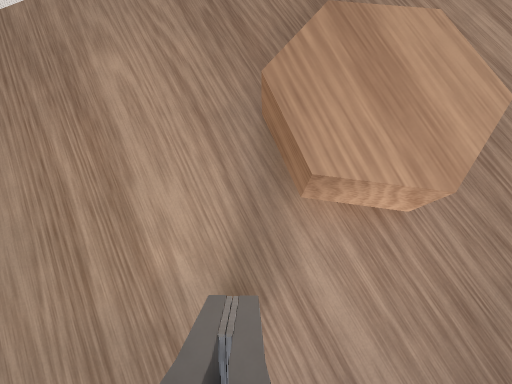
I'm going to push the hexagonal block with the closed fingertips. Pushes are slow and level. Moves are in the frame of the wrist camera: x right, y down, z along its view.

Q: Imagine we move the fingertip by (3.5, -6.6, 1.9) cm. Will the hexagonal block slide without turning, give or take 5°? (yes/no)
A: no

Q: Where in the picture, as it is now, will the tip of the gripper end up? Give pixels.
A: (324, 133)

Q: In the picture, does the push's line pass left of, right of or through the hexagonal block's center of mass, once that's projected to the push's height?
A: Left of it

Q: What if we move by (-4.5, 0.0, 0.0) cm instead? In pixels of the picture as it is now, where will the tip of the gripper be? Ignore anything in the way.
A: (96, 321)
